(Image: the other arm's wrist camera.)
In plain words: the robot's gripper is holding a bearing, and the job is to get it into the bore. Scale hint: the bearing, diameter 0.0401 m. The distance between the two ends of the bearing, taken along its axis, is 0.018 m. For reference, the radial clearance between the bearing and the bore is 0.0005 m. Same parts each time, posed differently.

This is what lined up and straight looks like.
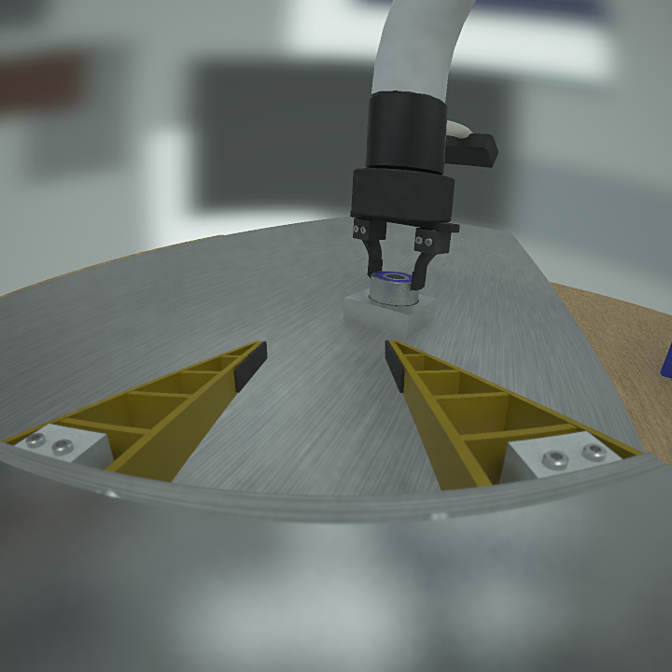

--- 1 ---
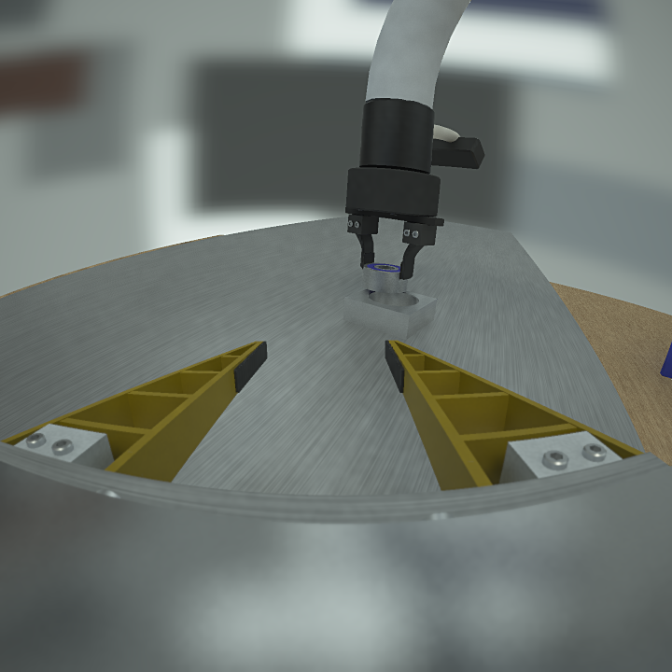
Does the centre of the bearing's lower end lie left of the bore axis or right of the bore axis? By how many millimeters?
Left, 9 mm

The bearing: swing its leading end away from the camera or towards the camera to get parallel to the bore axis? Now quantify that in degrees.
Away, 1.0°
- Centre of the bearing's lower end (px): [384, 286]
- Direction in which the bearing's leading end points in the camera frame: [-0.06, 0.92, 0.39]

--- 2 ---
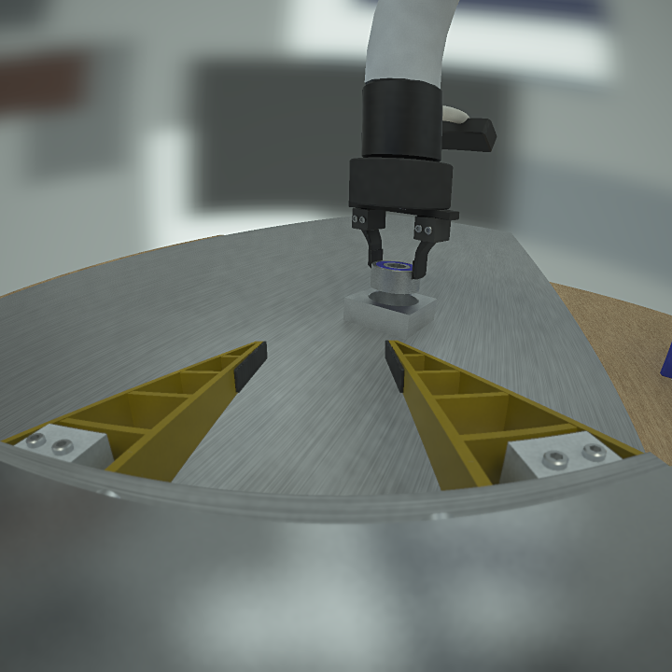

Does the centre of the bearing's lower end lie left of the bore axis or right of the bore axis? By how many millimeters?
0 mm

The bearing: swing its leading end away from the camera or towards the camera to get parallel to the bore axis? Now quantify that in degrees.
Away, 0.1°
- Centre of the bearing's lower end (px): [394, 286]
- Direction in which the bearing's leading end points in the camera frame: [-0.04, 0.91, 0.41]

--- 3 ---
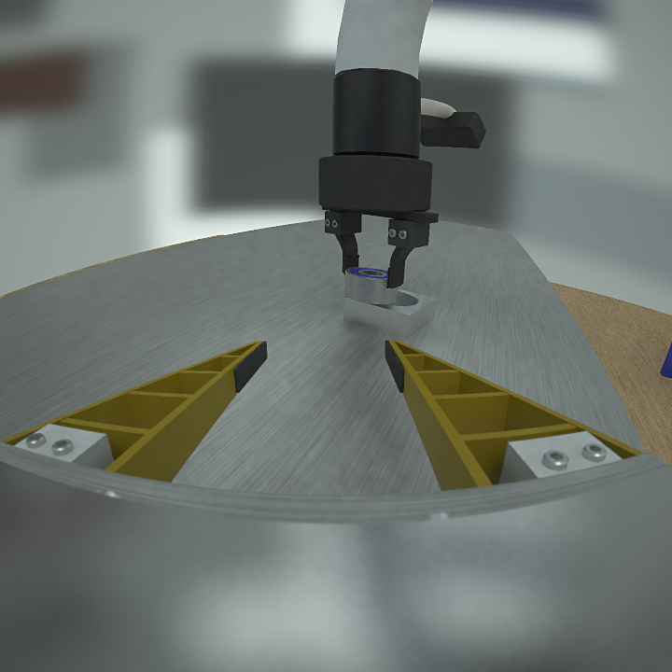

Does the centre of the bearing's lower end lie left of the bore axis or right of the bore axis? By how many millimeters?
Left, 19 mm

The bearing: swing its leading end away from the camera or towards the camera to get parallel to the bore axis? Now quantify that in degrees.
Away, 1.6°
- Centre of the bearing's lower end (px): [369, 295]
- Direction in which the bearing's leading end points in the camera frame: [-0.08, 0.92, 0.39]

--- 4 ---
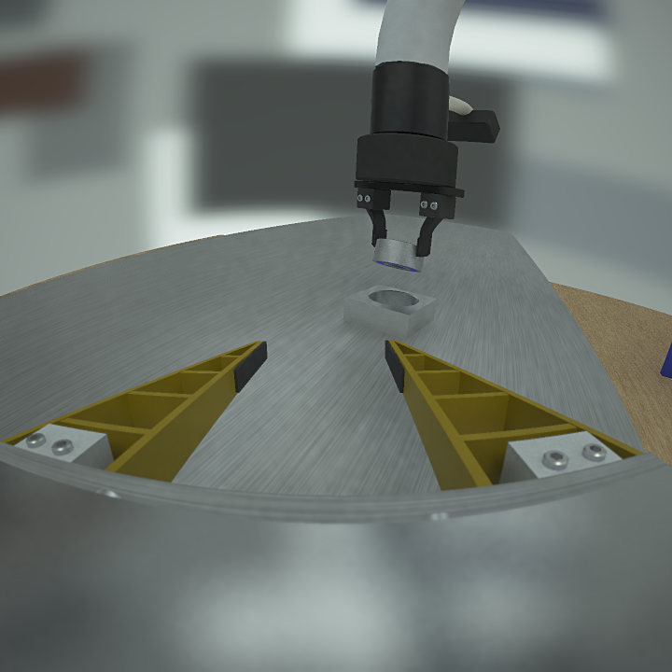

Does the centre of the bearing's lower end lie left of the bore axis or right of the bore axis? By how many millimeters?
0 mm

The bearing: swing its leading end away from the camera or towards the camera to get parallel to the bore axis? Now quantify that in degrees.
Away, 17.2°
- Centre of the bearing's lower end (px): [396, 266]
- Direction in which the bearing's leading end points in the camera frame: [-0.21, 0.97, 0.14]

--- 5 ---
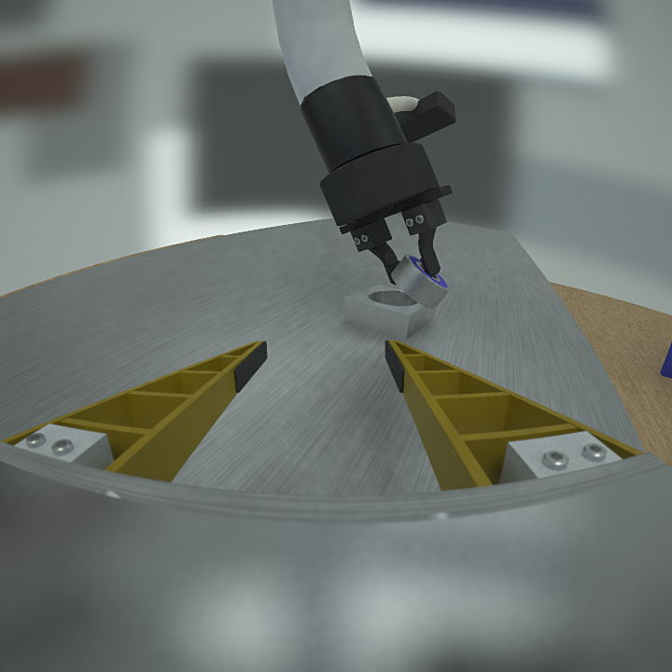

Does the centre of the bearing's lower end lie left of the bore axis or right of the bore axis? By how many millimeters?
Right, 15 mm

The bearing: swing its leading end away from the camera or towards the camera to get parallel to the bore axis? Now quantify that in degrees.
Towards, 2.8°
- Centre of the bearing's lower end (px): [413, 290]
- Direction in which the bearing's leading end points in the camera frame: [-0.52, 0.70, 0.48]

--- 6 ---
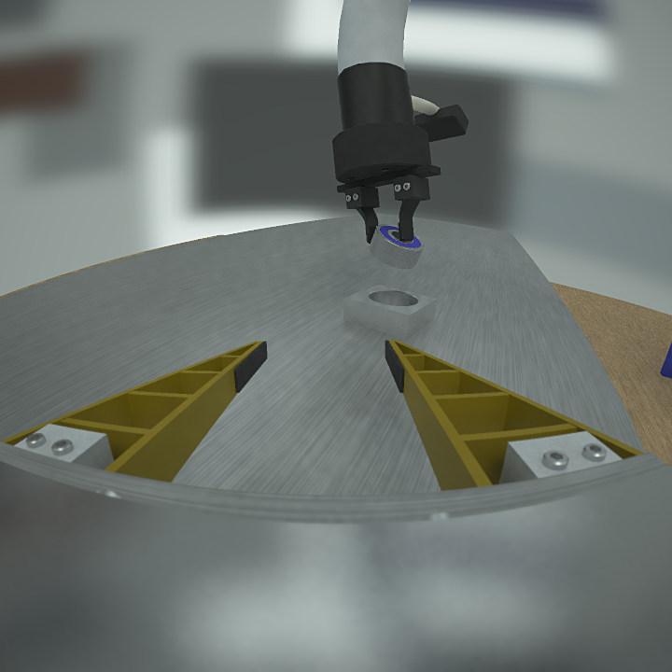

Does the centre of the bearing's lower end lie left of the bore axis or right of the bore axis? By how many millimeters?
Left, 4 mm

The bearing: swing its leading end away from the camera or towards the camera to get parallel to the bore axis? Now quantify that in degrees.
Towards, 15.3°
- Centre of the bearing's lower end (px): [392, 255]
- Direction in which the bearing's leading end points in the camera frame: [-0.27, 0.71, 0.65]

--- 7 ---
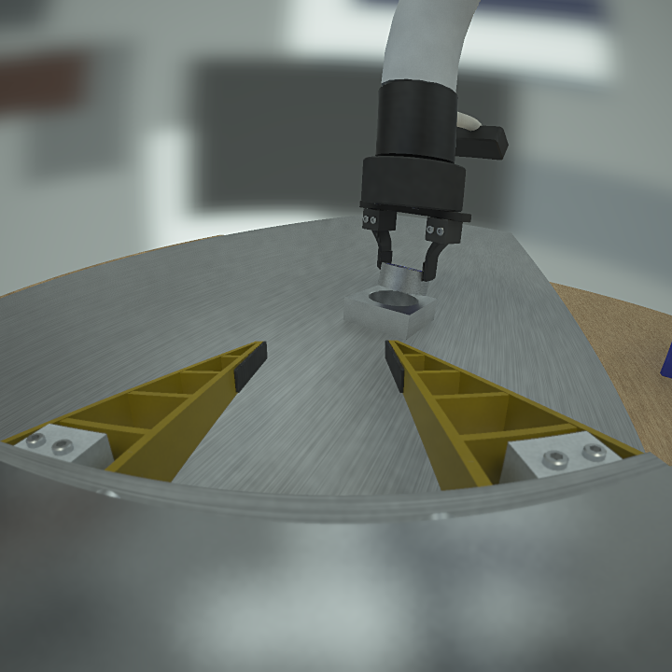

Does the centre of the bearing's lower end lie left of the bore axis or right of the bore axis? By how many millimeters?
Right, 6 mm

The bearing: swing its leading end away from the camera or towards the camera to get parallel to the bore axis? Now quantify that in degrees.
Away, 9.8°
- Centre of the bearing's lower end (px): [401, 289]
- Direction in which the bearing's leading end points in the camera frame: [-0.19, 0.95, 0.27]
